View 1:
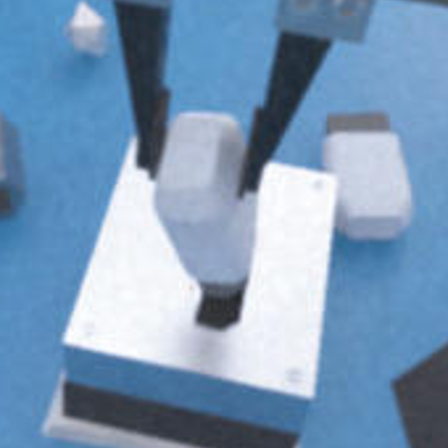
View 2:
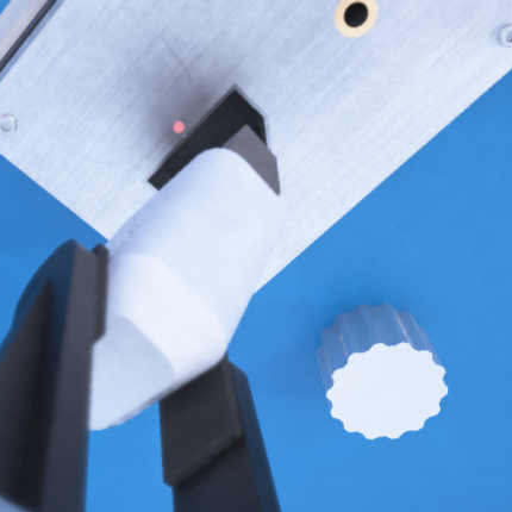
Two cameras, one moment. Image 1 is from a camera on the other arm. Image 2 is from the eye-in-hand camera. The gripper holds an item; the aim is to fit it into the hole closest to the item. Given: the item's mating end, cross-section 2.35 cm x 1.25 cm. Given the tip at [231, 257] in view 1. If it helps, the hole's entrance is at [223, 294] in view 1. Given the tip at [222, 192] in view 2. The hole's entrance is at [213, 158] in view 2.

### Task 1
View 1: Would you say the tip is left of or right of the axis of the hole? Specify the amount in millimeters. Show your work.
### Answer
Tip at [231, 257], hole at [223, 294]
Gap along the axis ≈ 17.1 mm
Pushed straight in, it lands at [223, 294]
Its miss has a component of 0.0 px right
Scale that way ≈ 3.51 px/mm
Offset = 0.0 / 3.51 = 0.0 mm
So: 0.0 mm

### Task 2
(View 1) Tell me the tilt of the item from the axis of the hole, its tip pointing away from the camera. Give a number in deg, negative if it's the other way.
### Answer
16

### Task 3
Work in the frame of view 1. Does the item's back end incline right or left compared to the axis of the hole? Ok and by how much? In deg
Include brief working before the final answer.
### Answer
Tip at [231, 257]
50 mm back along its center line: [195, 162]
If it were straight, that would be at [259, 123]
The difference has a component of 53.8 px left
At about 4.35 px/mm, that's 53.8 / 4.35 = 12.4 mm
Its back end leans asin(12.4 / 50) = 14° that way, so its tip points right
So: Left, 14°
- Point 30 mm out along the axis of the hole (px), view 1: [237, 226]
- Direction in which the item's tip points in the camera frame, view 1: [0.23, 0.49, 0.84]
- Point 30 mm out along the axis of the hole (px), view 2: [230, 225]
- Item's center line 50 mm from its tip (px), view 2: [115, 352]
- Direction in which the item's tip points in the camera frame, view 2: [0.36, -0.55, 0.75]
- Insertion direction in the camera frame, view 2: [0.00, -0.56, 0.83]
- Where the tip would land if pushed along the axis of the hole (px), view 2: [213, 157]
